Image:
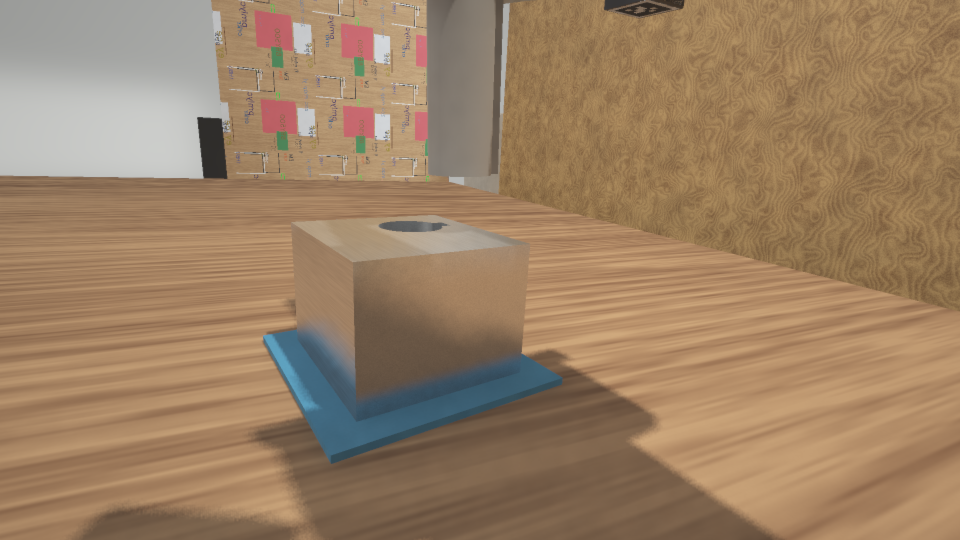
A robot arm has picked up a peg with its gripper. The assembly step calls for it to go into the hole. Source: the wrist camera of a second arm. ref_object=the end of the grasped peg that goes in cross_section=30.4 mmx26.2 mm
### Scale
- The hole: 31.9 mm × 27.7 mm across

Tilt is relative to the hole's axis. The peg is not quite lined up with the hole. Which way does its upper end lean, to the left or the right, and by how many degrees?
To the left, 2°
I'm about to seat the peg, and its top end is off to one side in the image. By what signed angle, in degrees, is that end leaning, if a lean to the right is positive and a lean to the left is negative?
-2°
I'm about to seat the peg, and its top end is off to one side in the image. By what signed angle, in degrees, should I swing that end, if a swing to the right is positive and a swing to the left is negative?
2°
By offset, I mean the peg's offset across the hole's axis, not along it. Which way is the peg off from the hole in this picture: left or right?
right
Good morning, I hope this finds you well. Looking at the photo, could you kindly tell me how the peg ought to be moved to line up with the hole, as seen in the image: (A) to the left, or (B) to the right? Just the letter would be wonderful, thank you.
A
